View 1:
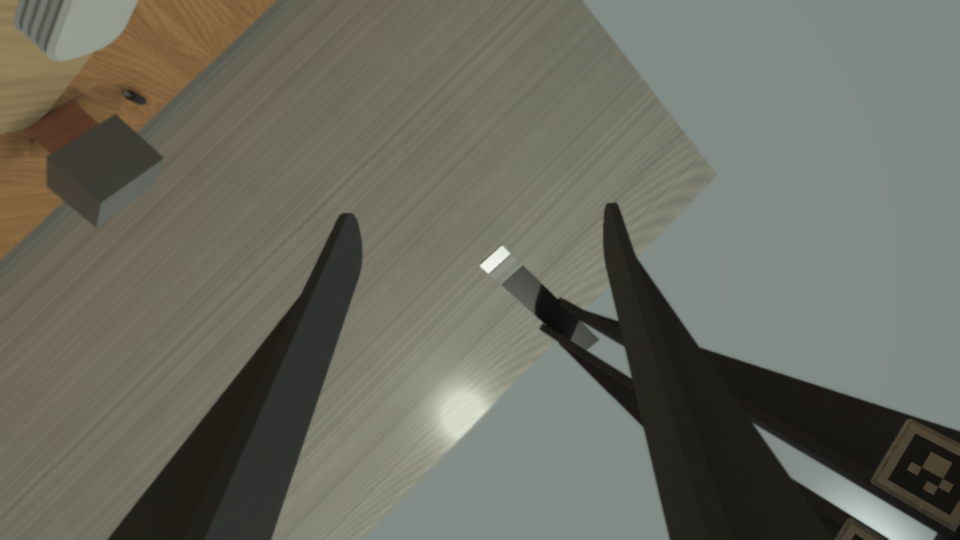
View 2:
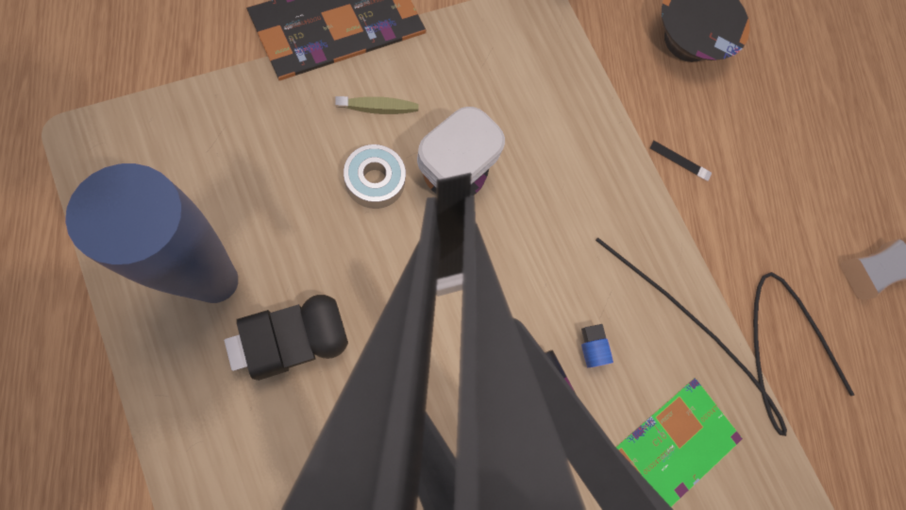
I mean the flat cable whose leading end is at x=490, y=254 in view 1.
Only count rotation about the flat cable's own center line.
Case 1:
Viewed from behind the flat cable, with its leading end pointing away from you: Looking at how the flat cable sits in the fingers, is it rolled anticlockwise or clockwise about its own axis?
Anticlockwise

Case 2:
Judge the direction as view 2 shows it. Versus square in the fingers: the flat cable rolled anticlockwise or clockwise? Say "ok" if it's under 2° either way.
Anticlockwise
